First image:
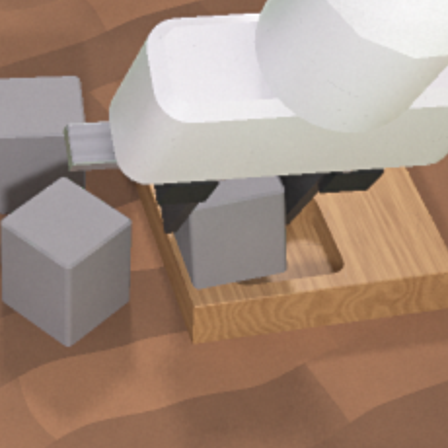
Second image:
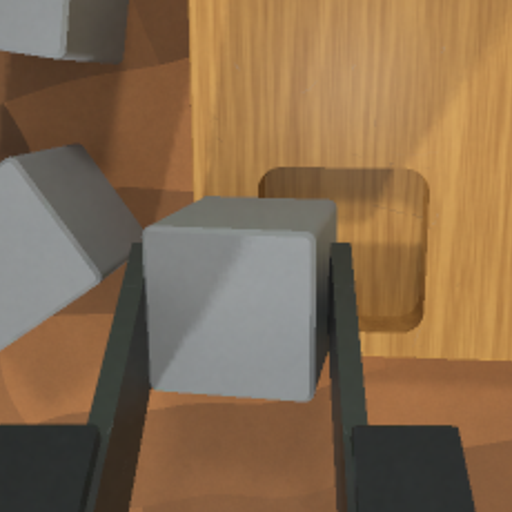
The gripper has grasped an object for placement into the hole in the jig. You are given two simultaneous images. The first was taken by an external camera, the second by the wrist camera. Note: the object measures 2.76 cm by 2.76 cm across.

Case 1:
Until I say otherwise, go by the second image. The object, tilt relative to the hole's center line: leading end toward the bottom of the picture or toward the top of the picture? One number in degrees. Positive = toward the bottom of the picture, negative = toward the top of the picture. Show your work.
Leading end at [268, 265]
30 mm back along its center line: [231, 310]
If it were straight, that would be at [246, 311]
The difference has a component of 0.6 px toward the top of the picture
At about 5.96 px/mm, that's 0.6 / 5.96 = 0.1 mm
Its rear end leans asin(0.1 / 30) = 0° that way
=> 0

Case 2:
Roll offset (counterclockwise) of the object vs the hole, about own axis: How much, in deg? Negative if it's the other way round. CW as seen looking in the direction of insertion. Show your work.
Across its leading end, its midline runs from [205, 262] to [332, 268]
Matched to the hole, that would run from [205, 262] to [332, 268]
So it's rolled about 0°
=> 0

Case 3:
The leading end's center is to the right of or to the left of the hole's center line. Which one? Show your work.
Leading end at [268, 265], hole at [341, 251]
Gap along the axis ≈ 1.2 mm
Pushed straight in, it lands at [269, 263]
Its miss has a component of 72.6 px left
Scale that way ≈ 4.94 px/mm
Offset = 72.6 / 4.94 = 14.7 mm
=> left

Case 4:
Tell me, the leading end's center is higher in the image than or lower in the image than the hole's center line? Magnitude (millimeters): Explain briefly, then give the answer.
Leading end at [268, 265], hole at [341, 251]
Gap along the axis ≈ 1.2 mm
Pushed straight in, it lands at [269, 263]
Its miss has a component of 13.4 px toward the bottom of the picture
Scale that way ≈ 4.81 px/mm
Offset = 13.4 / 4.81 = 2.8 mm
=> lower, 2.8 mm
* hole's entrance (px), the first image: [274, 238]
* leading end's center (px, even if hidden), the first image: [228, 249]
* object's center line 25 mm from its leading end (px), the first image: [225, 187]
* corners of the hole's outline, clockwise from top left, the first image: [202, 207], [312, 192], [348, 271], [234, 287]
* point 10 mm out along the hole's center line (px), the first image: [276, 213]
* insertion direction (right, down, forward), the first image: [0.07, 0.81, 0.58]
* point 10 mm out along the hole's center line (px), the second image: [341, 263]
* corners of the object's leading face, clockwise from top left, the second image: [204, 199], [333, 203], [331, 330], [207, 323]
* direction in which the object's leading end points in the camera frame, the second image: [0.16, -0.21, 0.96]
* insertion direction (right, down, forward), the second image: [0.08, -0.21, 0.97]
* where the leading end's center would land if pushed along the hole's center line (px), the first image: [228, 252]
